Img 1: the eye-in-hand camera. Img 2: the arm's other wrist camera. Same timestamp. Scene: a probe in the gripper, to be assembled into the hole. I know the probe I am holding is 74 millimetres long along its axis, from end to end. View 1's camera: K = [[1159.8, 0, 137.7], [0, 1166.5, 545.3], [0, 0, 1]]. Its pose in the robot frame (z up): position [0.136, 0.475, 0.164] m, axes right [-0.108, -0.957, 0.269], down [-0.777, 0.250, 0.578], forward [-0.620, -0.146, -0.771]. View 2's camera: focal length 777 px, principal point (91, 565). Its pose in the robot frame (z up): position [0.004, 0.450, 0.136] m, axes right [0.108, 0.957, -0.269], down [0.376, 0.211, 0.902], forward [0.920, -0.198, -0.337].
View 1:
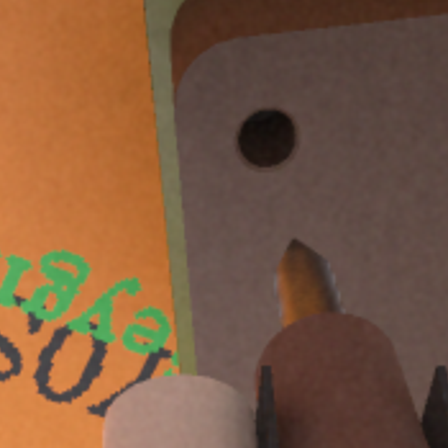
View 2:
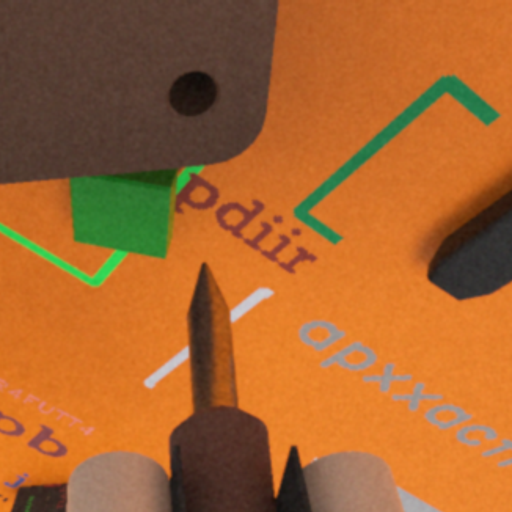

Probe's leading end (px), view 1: (294, 242)
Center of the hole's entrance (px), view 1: (267, 140)
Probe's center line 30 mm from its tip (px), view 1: (331, 399)
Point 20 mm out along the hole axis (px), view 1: (283, 205)
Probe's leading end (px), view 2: (204, 264)
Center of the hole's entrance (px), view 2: (193, 96)
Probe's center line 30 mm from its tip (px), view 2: (219, 462)
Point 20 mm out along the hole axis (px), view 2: (200, 198)
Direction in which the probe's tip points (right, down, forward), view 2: [-0.01, -0.93, 0.37]
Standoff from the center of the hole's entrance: 31 mm
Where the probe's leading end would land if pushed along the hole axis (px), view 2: (192, 101)
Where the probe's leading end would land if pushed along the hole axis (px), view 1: (268, 134)

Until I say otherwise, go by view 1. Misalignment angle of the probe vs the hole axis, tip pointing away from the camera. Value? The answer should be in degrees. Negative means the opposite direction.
0
